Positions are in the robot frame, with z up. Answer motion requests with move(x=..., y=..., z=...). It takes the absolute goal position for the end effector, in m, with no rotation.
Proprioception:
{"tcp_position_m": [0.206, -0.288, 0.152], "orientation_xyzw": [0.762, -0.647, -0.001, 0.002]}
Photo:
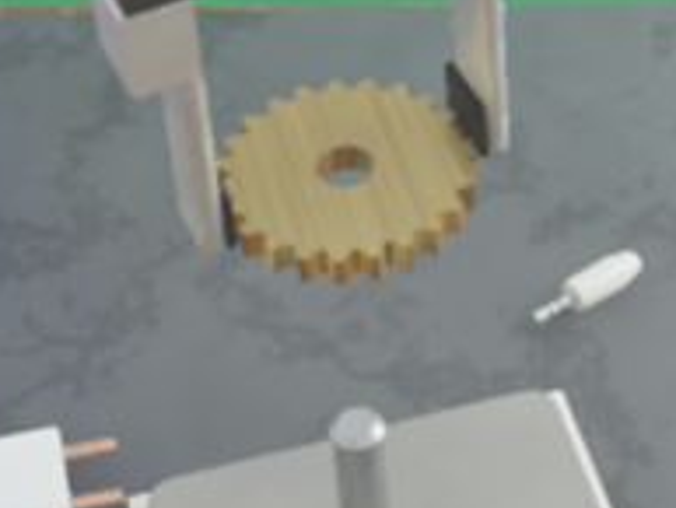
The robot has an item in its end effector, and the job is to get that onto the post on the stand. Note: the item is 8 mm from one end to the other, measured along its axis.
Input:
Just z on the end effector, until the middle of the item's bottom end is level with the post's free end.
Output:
move(x=0.206, y=-0.288, z=0.067)

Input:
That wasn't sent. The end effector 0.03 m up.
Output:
move(x=0.206, y=-0.288, z=0.182)

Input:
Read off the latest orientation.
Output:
[0.762, -0.647, -0.001, 0.002]
